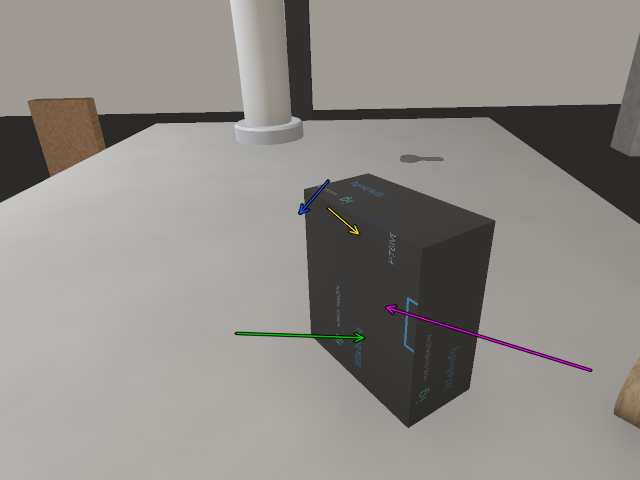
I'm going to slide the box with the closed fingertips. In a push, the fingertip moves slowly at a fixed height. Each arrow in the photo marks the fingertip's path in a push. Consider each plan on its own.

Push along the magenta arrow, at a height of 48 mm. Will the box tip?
No.

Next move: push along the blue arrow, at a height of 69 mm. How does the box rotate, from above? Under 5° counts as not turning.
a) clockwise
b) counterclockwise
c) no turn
b
